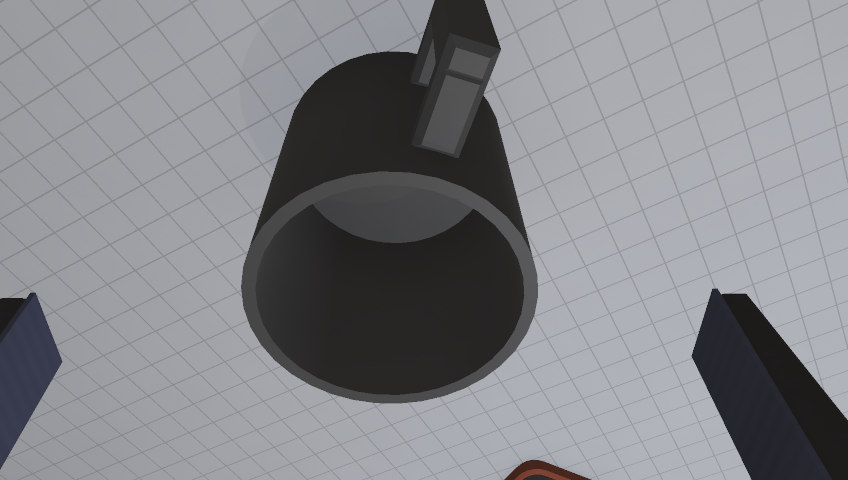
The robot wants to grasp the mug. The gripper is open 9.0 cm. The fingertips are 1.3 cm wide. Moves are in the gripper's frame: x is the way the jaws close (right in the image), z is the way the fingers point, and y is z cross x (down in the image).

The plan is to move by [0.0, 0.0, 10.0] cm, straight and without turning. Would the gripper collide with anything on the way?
No

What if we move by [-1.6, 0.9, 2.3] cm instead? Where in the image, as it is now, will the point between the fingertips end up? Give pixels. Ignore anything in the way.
[290, 276]
